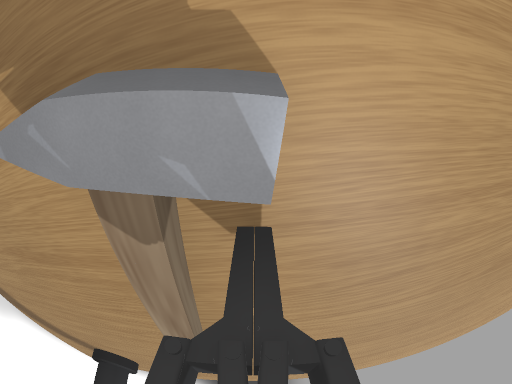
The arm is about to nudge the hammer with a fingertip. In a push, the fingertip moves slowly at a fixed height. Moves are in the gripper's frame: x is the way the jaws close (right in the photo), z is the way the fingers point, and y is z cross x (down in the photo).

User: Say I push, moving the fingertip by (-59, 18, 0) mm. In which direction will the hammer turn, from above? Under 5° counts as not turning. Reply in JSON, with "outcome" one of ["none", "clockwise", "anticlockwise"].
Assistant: {"outcome": "clockwise"}

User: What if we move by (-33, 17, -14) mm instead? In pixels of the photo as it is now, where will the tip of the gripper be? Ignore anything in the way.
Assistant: (176, 290)
